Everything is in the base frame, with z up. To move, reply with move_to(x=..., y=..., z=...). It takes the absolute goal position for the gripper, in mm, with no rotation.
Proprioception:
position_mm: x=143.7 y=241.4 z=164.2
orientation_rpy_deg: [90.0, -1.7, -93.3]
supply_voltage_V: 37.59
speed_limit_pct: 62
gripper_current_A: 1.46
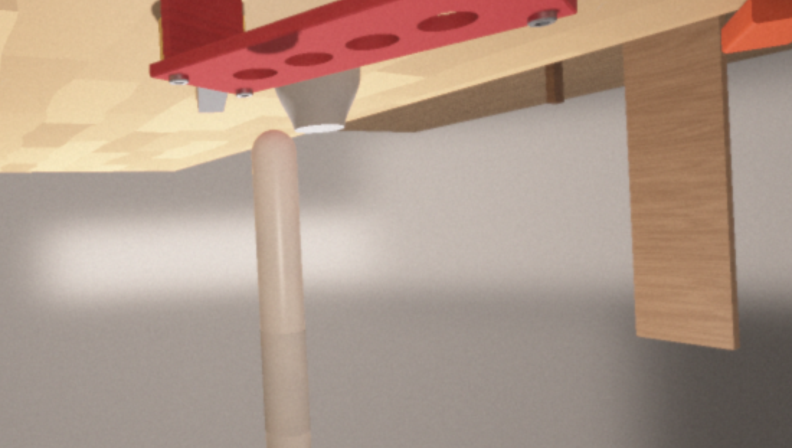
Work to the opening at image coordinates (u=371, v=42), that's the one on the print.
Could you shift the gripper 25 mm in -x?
move_to(x=118.7, y=241.4, z=164.2)
